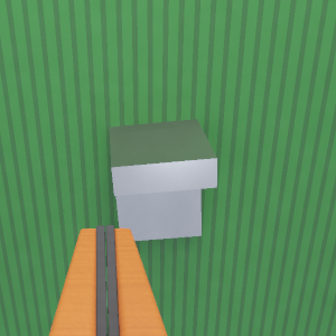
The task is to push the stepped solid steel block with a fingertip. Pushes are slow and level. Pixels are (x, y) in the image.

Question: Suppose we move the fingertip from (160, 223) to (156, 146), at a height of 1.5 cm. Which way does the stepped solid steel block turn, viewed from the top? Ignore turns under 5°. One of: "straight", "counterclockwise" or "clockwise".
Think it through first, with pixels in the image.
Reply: In the image, it goes mostly up.
The center of mass is at (158, 172).
The push's line passes through the center of mass.
Pushing up, through the center of mass, slides it with almost no turn.
Answer: straight
